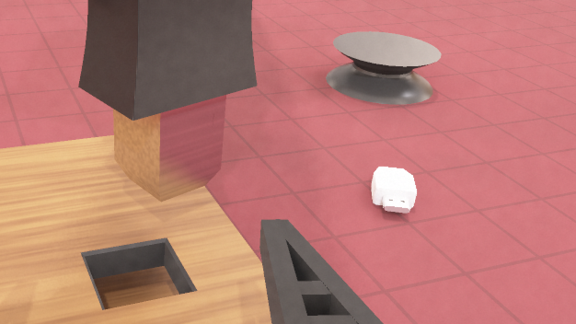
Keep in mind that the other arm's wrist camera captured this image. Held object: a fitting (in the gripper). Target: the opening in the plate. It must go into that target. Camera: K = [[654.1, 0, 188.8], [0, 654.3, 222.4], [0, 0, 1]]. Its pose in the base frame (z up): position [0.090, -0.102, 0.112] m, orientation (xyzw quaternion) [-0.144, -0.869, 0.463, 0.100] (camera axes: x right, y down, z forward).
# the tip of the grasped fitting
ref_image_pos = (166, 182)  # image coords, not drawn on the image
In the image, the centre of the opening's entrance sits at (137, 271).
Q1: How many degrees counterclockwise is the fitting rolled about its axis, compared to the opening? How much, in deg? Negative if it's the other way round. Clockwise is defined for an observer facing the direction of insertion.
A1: 18

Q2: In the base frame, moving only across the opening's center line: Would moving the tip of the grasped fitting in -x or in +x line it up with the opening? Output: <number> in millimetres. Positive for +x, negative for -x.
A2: 10

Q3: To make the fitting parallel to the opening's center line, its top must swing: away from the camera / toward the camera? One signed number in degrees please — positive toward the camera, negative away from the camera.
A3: 0

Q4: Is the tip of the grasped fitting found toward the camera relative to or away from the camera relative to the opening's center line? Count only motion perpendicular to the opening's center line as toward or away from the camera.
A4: Away

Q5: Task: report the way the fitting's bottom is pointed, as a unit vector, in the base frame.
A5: [0.00, 0.00, -1.00]

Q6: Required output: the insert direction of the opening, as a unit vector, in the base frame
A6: [0.00, 0.00, -1.00]

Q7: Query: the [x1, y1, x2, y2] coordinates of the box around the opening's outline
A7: [84, 239, 193, 307]

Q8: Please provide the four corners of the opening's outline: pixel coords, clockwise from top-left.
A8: (84, 253), (164, 239), (193, 289), (104, 307)

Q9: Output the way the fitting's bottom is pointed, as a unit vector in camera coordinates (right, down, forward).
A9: [-0.04, 0.83, 0.55]

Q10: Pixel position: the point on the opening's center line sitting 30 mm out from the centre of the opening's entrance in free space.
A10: (136, 135)

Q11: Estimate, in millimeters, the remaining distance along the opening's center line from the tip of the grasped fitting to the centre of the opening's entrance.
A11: 12 mm

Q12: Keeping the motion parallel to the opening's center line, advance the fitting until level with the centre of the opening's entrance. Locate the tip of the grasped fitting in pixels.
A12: (165, 228)

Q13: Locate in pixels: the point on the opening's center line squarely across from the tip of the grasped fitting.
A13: (136, 222)

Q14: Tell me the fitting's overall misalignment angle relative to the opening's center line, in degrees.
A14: 0°
